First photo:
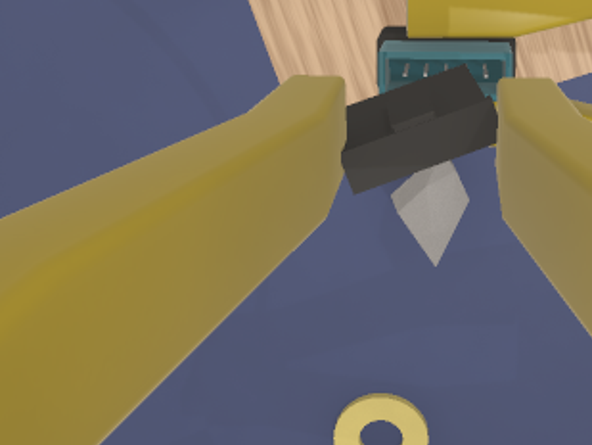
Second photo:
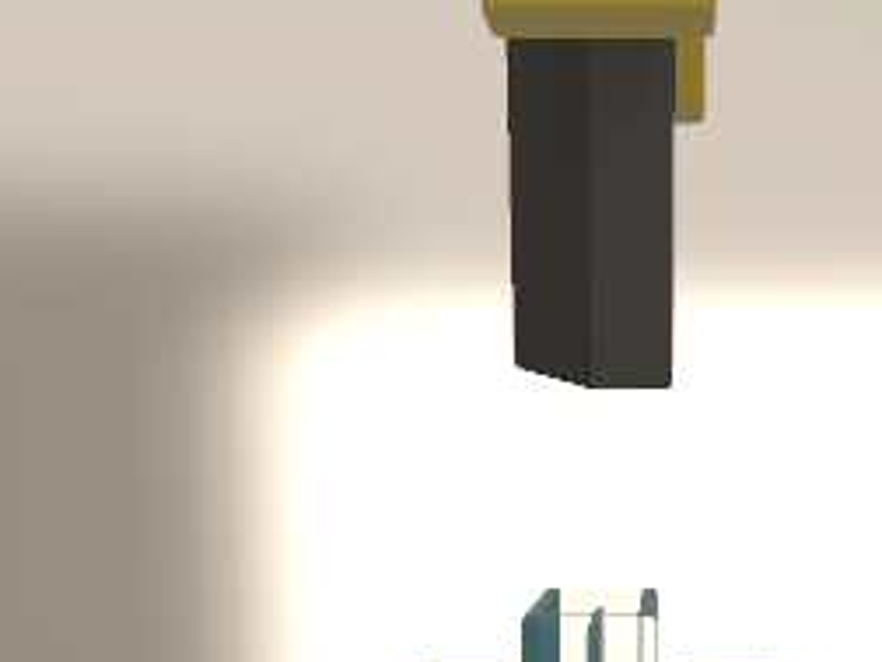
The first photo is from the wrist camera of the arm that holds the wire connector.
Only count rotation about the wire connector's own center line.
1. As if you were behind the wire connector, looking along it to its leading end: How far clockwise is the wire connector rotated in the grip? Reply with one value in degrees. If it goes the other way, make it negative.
-19

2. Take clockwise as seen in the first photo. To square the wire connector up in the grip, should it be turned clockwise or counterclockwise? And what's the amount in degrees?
Clockwise, 19 deg

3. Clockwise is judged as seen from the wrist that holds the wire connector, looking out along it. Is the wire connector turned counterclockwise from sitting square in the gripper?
Yes

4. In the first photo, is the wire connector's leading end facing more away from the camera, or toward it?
Away
